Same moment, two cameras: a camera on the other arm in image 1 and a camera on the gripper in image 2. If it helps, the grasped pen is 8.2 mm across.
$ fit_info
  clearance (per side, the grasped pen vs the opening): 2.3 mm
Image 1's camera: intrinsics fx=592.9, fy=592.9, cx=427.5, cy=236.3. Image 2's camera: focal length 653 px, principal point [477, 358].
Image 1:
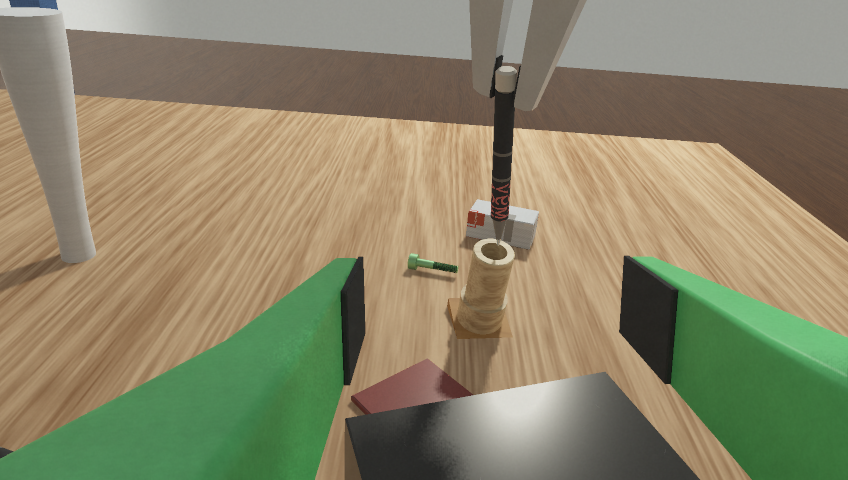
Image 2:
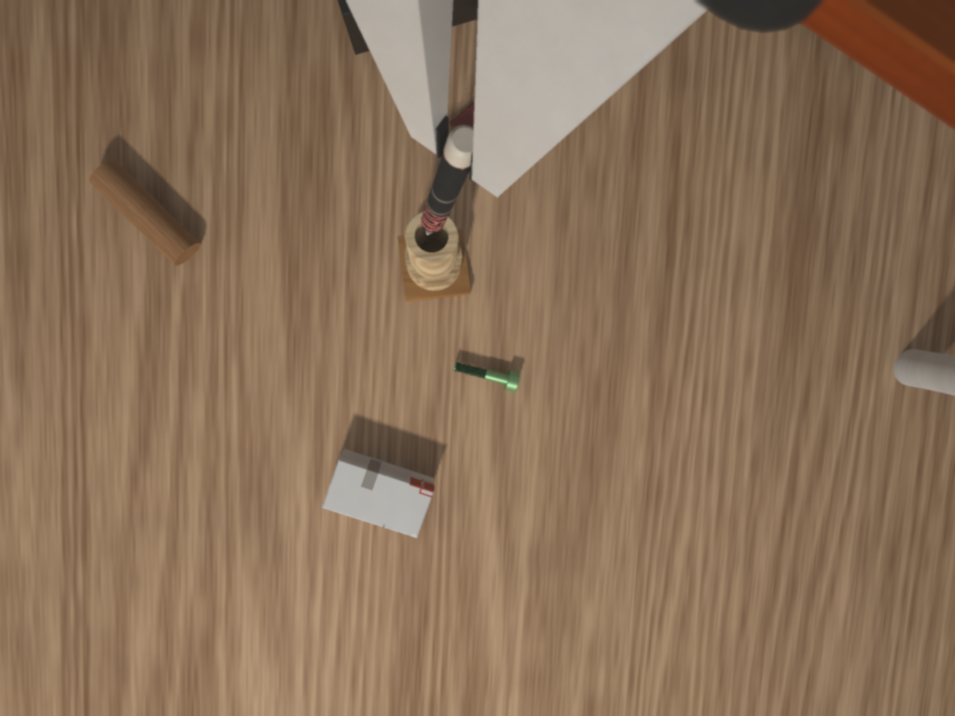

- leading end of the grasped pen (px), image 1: [498, 245]
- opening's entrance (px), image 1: [494, 251]
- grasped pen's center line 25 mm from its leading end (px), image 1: [500, 201]
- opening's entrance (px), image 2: [431, 236]
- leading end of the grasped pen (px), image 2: [427, 233]
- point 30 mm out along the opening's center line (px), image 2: [429, 211]
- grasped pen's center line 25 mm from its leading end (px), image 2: [435, 214]
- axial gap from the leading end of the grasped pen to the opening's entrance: 4 mm
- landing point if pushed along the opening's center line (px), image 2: [428, 236]
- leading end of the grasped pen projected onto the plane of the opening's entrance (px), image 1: [496, 251]

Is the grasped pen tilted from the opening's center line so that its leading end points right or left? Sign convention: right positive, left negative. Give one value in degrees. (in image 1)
8

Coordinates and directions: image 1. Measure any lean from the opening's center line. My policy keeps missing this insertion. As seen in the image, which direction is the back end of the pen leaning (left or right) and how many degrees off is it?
Left, 8 degrees

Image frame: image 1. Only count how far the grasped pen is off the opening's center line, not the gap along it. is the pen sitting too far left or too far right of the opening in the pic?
too far right

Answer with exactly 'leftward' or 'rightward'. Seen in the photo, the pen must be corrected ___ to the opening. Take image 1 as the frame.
leftward

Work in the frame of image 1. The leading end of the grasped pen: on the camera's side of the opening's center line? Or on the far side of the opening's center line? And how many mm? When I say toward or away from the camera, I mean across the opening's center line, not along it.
0 mm
